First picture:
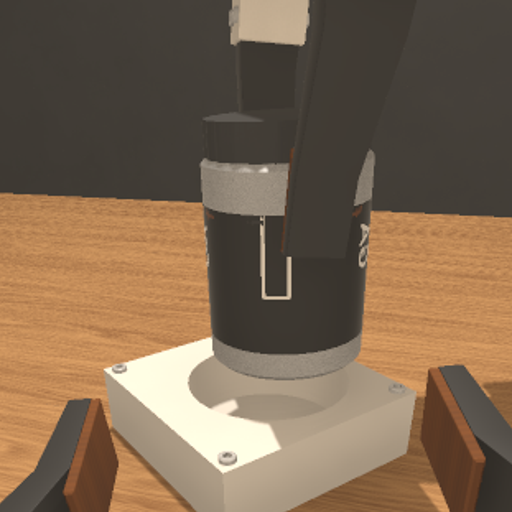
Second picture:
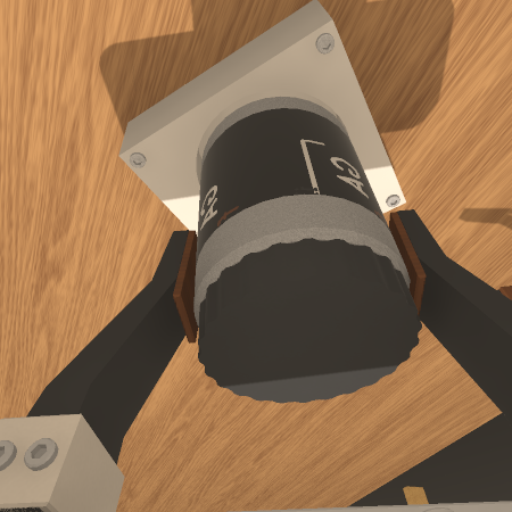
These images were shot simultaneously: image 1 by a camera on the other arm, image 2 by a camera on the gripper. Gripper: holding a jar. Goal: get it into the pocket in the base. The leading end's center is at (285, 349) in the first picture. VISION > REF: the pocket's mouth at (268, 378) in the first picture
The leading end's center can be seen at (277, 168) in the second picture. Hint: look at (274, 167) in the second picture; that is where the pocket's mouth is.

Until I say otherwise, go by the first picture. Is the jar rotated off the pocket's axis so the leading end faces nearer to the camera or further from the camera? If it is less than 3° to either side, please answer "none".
none
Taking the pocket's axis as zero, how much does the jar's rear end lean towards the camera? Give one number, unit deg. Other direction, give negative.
-1
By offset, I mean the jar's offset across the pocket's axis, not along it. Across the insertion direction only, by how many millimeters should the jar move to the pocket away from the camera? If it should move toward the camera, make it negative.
-1.8 mm
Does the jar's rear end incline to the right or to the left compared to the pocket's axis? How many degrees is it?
Left, 1°
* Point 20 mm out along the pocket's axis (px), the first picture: (268, 335)
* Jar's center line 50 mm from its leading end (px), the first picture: (286, 226)
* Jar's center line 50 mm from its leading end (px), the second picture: (292, 252)
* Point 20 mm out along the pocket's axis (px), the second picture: (280, 193)
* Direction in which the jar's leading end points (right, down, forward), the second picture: [-0.07, -0.71, 0.70]
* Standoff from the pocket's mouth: 12.6 mm
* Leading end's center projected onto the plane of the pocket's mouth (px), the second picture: (273, 152)
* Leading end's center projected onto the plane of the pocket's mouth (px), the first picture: (285, 376)
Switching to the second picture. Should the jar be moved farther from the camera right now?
Yes
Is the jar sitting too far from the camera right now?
No
